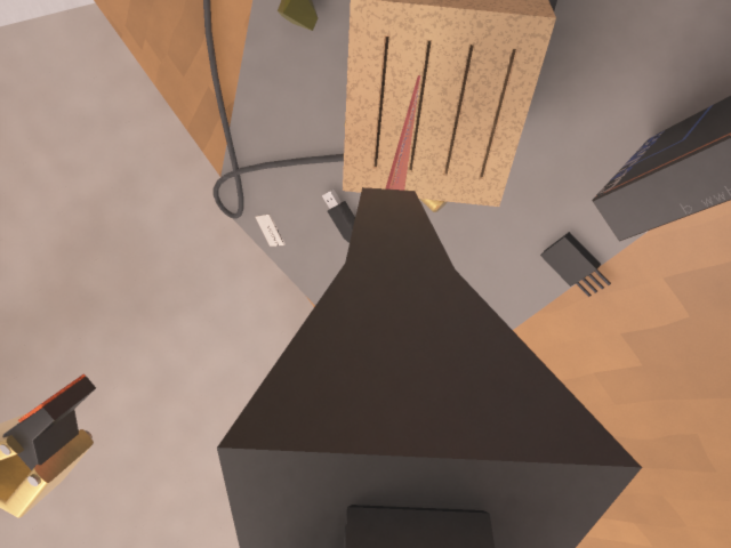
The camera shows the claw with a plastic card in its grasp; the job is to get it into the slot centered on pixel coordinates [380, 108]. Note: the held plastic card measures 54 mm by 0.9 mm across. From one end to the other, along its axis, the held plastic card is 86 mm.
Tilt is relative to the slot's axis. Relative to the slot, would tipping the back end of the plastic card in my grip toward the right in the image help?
Yes

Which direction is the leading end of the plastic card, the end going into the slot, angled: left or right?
right

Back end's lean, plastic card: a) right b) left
b

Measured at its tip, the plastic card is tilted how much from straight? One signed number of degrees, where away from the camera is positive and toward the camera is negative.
-4°

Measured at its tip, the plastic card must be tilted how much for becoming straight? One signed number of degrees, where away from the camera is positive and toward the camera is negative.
+4°

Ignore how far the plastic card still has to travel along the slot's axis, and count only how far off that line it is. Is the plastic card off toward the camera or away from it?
away

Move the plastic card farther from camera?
No

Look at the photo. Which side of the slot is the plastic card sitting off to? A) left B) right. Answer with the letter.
B

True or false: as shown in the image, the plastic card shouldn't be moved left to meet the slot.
False

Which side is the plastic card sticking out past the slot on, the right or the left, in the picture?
right
